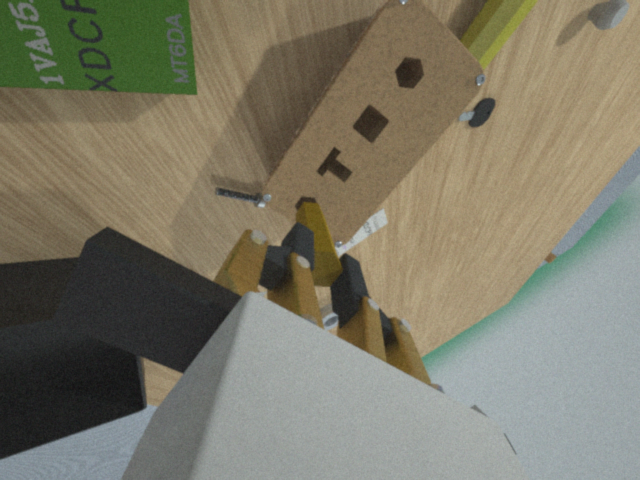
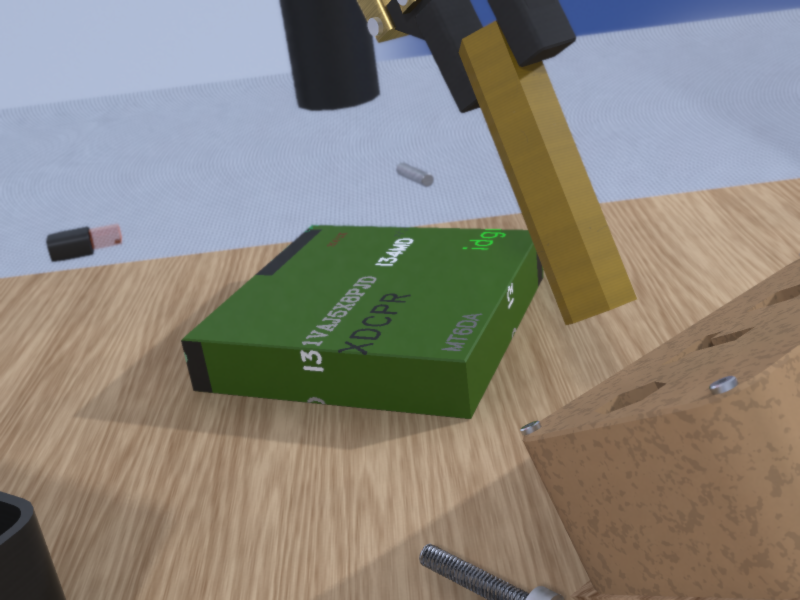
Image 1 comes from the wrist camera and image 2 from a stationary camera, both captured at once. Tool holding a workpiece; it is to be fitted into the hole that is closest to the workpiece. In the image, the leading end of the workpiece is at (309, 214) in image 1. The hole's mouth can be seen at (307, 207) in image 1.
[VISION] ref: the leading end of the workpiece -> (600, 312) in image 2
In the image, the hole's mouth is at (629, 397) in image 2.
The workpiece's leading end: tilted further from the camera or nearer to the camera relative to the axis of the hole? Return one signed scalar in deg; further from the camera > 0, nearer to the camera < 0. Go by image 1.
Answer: +4
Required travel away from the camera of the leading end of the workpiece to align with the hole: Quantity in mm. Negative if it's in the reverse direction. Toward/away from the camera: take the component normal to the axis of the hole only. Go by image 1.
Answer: +3.0
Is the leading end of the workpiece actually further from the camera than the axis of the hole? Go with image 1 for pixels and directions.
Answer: No
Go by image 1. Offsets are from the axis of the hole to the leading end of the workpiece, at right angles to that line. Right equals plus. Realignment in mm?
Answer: -1.9 mm
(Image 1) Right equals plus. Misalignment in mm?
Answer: 1.9 mm
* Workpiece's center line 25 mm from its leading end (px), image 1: (312, 229)
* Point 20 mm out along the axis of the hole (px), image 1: (306, 219)
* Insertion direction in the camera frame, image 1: [-0.03, -0.46, 0.89]
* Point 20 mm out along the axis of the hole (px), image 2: (590, 317)
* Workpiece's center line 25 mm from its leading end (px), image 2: (560, 210)
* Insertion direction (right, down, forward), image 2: [0.43, 0.90, -0.02]
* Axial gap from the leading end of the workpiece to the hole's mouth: 19.7 mm
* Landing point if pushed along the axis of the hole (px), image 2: (639, 391)
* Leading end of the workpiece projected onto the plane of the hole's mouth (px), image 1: (310, 203)
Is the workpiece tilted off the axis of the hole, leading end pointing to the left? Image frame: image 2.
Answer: Yes
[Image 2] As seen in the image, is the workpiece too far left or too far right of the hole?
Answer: Too far right
